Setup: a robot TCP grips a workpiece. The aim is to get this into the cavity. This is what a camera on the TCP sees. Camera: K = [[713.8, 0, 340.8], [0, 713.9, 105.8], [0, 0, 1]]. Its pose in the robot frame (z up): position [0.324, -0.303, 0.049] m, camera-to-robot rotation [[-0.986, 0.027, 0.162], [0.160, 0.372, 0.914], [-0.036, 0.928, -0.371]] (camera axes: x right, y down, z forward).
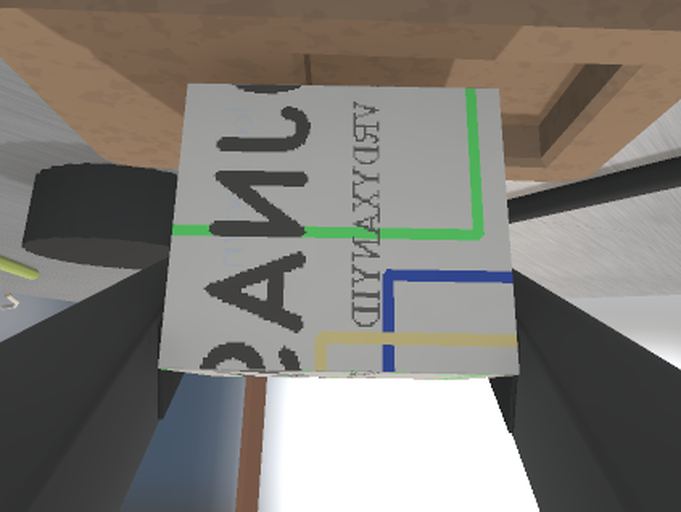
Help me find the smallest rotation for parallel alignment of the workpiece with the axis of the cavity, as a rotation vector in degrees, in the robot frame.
[0, 1, 0]
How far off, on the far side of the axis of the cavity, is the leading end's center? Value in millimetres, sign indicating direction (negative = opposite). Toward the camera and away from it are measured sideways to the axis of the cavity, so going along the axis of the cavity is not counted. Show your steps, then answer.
Leading end at (342, 136), cavity at (442, 121)
Gap along the axis ≈ 3.7 mm
Pushed straight in, it lands at (343, 114)
Its miss has a component of 5.6 px toward the camera
Scale that way ≈ 2.31 px/mm
Offset = 5.6 / 2.31 = 2.4 mm
=> -2.4
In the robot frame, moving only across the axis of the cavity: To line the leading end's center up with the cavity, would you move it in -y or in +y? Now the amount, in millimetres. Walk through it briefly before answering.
Move right ≈ 15.4 mm, along [-1.00, 0.10, 0.00]
Move away from the camera ≈ 2.4 mm, along [0.10, 1.00, 0.00]
y: 15.4 × 0.1 + 2.4 × 1.0 = 3.9 mm
=> +y, 3.9 mm
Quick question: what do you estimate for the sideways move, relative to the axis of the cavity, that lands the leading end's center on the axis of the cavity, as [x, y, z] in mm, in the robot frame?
[-15.1, 3.9, 0.0]
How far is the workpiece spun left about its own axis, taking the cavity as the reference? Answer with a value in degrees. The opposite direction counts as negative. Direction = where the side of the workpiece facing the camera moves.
0
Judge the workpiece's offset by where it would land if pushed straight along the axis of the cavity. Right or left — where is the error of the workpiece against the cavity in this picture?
Left
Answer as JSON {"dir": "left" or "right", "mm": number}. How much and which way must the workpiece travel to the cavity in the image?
{"dir": "right", "mm": 15.4}
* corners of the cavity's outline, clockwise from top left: (302, 58), (628, 69), (541, 165), (312, 157)
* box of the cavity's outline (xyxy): [302, 58, 628, 165]
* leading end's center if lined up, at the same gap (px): (443, 143)
